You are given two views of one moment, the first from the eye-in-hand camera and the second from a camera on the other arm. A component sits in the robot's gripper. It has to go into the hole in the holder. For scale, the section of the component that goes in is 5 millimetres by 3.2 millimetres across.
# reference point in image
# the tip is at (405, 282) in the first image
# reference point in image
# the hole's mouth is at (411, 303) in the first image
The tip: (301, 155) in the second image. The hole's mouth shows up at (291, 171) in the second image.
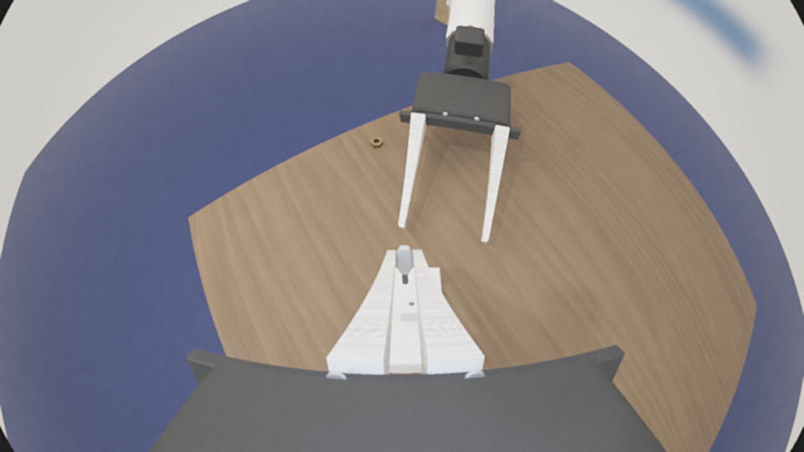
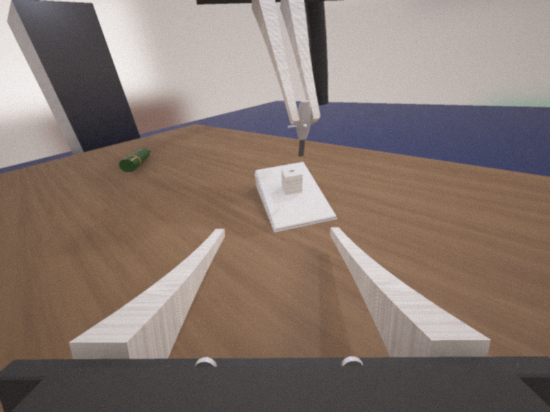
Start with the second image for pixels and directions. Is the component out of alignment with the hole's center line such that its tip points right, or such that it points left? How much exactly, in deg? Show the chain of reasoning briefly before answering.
Tip at (301, 155)
30 mm back along its center line: (303, 122)
If it were straight, that would be at (301, 122)
The difference has a component of 1.9 px right
At about 1.28 px/mm, that's 1.9 / 1.28 = 1.5 mm
Its rear end leans asin(1.5 / 30) = 3° that way, so its tip points left
=> 3° left

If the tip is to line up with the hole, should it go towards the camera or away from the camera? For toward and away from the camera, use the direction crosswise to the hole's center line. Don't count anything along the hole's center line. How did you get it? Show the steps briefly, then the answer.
The second image: tip at (301, 155), hole at (291, 171)
The first image: tip at (405, 282), hole at (411, 303)
Let g be the gap along the axis, d the offset away from the second image's camera, and s the offset to the right in the second image
s ≈ 8.3 mm
In the second image it looks 13.0 mm out along the axis: 0.83 g + 0.56 d - 0.01 s = 13.0
In the first image it looks 15.1 mm out along the axis: 0.4 g - 0.91 d + 0.13 s = 15.1
Solving: g = 20.2 mm, d = -6.5 mm
=> Away

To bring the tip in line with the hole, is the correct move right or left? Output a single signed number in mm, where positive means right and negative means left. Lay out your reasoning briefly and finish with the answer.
Tip at (301, 155), hole at (291, 171)
Gap along the axis ≈ 20.2 mm
Pushed straight in, it lands at (300, 174)
Its miss has a component of 9.0 px right
Scale that way ≈ 1.08 px/mm
Offset = 9.0 / 1.08 = 8.3 mm
=> -8.3

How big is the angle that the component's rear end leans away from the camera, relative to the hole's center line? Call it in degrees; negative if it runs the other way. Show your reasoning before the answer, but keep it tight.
Tip at (301, 155)
30 mm back along its center line: (303, 122)
If it were straight, that would be at (301, 122)
The difference has a component of 0.3 px away from the camera
At about 0.54 px/mm, that's 0.3 / 0.54 = 0.6 mm
Its rear end leans asin(0.6 / 30) = 1° that way, so its tip points towards the camera
=> 1

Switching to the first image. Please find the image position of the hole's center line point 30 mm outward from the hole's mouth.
(414, 287)

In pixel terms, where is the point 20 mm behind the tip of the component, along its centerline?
(404, 269)

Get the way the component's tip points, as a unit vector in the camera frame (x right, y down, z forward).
[0.02, 0.63, 0.77]

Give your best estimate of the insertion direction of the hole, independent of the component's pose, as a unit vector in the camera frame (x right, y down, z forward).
[-0.03, 0.63, 0.77]

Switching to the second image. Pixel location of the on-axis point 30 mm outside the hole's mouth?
(291, 141)

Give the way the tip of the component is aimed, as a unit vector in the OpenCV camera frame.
[0.00, 0.76, 0.65]

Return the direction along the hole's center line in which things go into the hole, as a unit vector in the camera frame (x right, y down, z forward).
[0.05, 0.75, 0.66]

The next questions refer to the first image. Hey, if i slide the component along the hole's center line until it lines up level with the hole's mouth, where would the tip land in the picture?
(404, 294)
